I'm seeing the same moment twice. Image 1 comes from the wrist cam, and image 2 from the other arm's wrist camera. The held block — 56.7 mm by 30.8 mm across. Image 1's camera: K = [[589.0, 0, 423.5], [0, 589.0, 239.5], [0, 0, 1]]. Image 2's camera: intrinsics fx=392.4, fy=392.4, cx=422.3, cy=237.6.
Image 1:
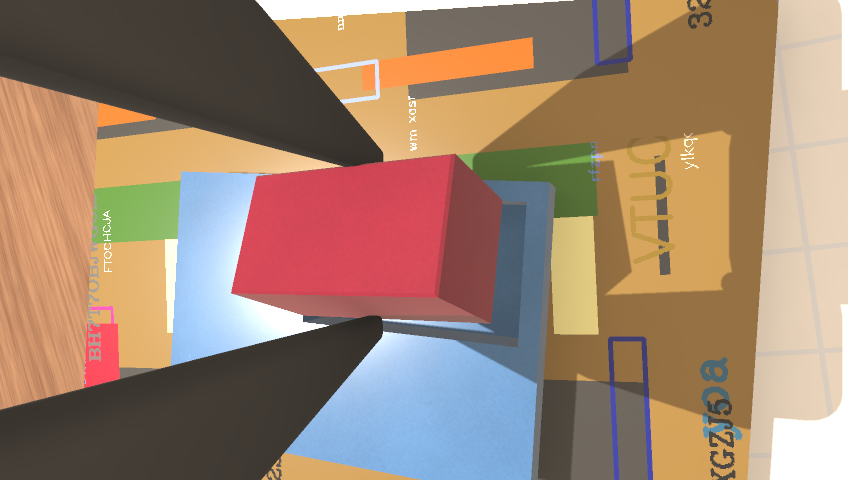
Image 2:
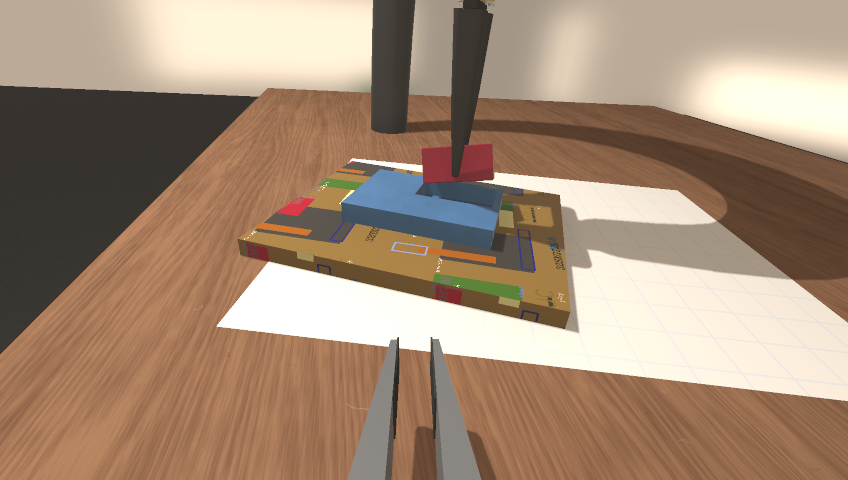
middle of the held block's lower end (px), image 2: (459, 181)
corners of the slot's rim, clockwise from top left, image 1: (310, 193), (526, 201), (517, 347), (302, 322)
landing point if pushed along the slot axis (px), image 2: (458, 191)
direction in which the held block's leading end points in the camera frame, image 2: [0.06, 0.98, 0.17]
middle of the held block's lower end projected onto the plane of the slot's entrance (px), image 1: (410, 261)
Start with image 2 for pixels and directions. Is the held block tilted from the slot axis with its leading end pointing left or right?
right
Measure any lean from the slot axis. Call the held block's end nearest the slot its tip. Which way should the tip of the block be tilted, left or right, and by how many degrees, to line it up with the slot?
Left, 9 degrees
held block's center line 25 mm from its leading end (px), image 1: (342, 232)
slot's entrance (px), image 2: (457, 192)
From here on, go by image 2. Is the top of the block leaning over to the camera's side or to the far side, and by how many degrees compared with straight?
To the far side, 18 degrees.
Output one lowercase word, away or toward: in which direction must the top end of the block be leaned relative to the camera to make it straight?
toward
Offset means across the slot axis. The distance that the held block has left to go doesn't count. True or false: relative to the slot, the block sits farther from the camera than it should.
True
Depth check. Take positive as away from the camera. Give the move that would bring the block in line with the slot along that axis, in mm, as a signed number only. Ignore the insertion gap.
-1
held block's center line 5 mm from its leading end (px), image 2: (459, 175)
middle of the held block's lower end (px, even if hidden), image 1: (398, 262)
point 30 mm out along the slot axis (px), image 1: (364, 270)
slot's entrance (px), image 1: (407, 265)
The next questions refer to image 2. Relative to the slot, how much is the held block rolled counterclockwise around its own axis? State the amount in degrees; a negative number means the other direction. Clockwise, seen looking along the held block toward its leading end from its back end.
3
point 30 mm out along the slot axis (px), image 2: (461, 158)
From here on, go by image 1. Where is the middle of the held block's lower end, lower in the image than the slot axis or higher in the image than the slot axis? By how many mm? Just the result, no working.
higher, 1 mm
